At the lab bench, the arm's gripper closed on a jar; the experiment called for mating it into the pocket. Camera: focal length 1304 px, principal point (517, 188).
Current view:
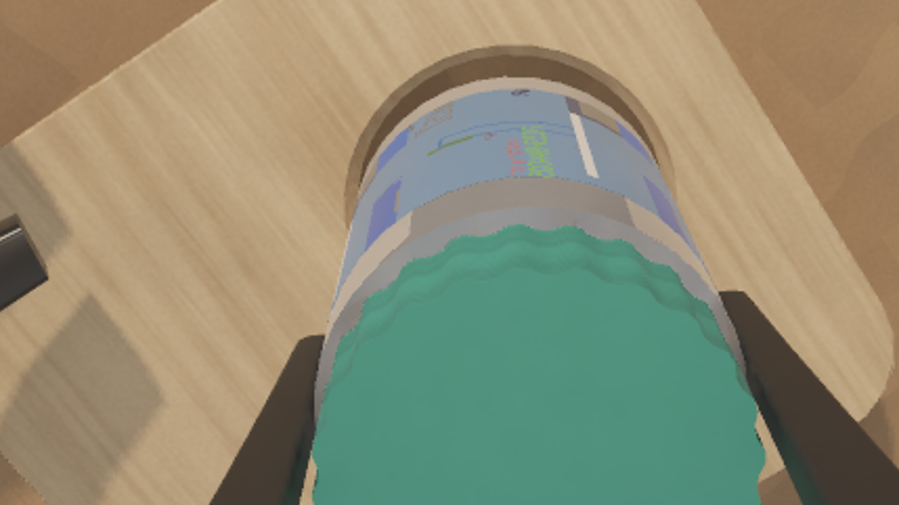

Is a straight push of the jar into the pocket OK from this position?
Yes. It's lined up and straight, so guide it straight in.

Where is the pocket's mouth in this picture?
(511, 208)

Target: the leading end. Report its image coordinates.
(512, 226)

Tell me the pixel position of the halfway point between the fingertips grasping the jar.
(523, 325)

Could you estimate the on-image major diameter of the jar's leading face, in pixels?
286 px

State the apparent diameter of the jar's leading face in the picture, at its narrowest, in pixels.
267 px

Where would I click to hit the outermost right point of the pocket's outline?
(664, 191)

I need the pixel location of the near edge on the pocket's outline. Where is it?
(495, 58)

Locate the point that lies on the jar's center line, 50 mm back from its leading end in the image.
(528, 377)

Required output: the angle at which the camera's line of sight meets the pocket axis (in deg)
20°

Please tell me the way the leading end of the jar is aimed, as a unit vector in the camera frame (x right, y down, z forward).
[-0.04, -0.32, 0.95]

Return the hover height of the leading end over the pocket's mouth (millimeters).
7.9 mm

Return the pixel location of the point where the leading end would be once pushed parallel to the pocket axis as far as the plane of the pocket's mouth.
(510, 208)

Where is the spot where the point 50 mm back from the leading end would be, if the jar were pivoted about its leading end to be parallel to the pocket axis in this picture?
(528, 377)
